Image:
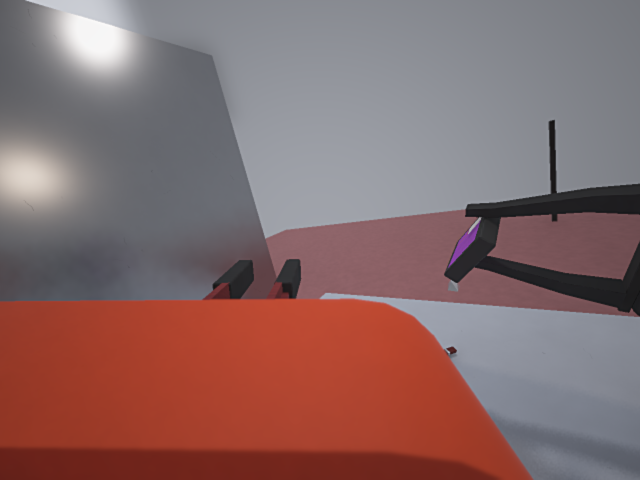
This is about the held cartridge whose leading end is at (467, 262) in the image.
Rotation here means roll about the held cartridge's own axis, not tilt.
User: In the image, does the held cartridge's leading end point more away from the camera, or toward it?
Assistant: Toward
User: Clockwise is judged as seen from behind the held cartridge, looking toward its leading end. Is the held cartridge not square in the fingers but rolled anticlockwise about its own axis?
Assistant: Yes
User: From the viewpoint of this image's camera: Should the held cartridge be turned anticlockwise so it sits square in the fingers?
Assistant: Yes
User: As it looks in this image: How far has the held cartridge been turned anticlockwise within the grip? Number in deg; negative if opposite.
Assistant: -31
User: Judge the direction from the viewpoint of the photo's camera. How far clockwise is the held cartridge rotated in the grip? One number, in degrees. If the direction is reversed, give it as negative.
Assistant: 31
